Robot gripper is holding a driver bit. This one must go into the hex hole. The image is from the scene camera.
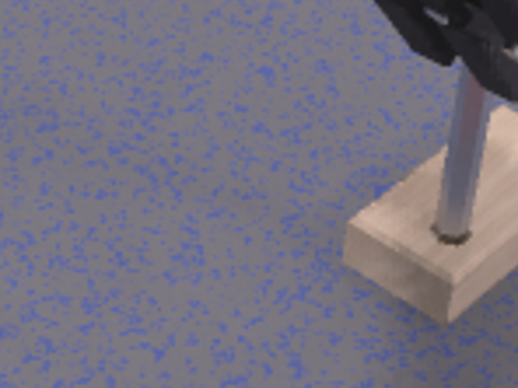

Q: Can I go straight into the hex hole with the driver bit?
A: Yes. It's lined up and straight, so slide it straight in.
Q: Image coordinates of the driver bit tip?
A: [451, 227]
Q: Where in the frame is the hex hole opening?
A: [450, 231]
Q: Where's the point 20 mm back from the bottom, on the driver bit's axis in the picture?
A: [465, 149]
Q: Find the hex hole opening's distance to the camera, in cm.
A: 39.2 cm
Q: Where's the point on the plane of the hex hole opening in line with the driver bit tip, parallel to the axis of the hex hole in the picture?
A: [450, 231]
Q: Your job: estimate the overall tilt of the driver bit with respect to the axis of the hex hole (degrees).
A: 0.1
